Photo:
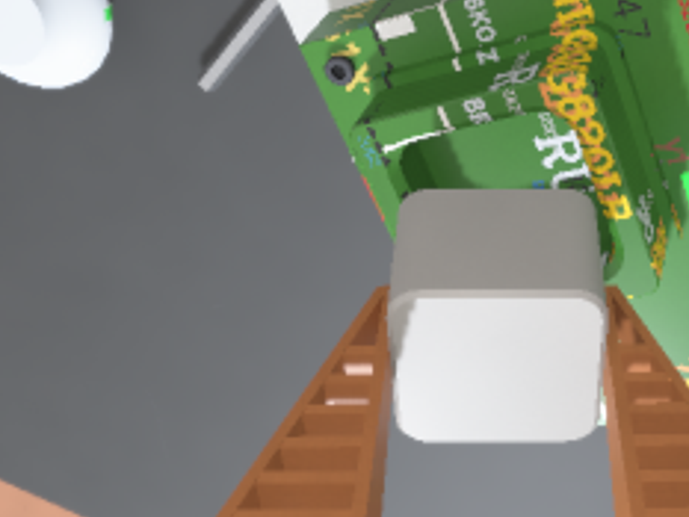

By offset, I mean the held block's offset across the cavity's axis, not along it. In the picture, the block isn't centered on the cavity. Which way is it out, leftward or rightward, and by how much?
Rightward, 1.8 mm

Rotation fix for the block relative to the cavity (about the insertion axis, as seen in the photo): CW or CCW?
CCW

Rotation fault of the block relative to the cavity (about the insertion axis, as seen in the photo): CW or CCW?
CW

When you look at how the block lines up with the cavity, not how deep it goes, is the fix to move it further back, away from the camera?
No

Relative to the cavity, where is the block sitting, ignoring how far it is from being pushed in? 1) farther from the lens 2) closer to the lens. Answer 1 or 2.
1

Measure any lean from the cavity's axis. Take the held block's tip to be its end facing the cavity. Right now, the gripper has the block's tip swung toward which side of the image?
Left

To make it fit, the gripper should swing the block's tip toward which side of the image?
Right
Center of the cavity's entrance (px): (505, 212)
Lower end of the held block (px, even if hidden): (497, 263)
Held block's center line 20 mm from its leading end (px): (497, 358)
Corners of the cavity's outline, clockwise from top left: (386, 150), (563, 109), (622, 272), (455, 299)
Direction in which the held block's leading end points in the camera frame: [0.00, -0.64, 0.77]
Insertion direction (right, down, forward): [0.23, -0.58, 0.78]
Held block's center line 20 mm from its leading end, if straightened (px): (462, 349)
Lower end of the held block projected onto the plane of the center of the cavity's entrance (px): (511, 226)
